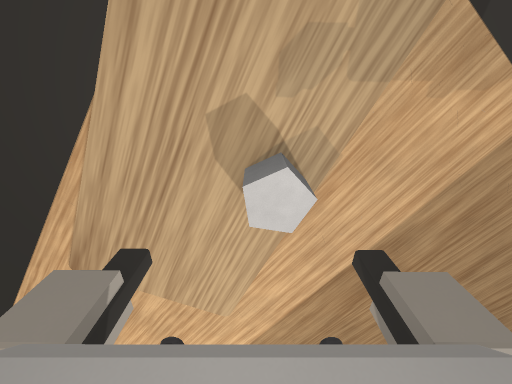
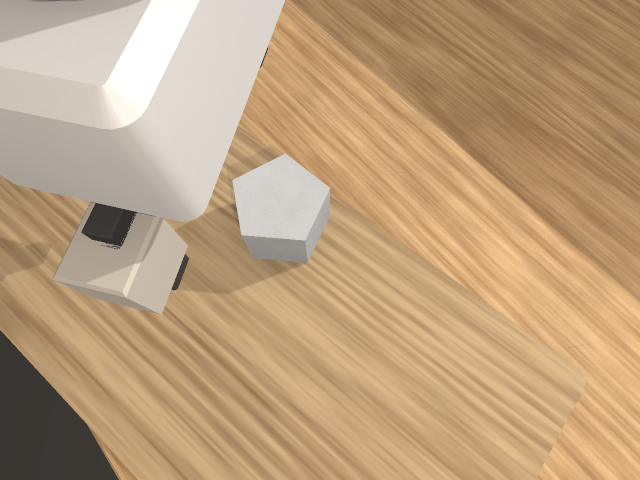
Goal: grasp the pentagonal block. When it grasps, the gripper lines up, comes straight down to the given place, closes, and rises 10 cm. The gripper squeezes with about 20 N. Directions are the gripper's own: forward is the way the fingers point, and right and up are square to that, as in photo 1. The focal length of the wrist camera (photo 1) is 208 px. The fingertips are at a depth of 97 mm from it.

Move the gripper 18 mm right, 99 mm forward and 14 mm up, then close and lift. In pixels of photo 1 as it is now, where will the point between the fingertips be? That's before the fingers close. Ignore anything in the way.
[273, 163]

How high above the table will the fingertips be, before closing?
19 mm

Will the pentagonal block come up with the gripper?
No

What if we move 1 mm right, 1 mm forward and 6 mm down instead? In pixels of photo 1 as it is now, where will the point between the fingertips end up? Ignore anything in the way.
[254, 264]

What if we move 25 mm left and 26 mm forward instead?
[209, 224]
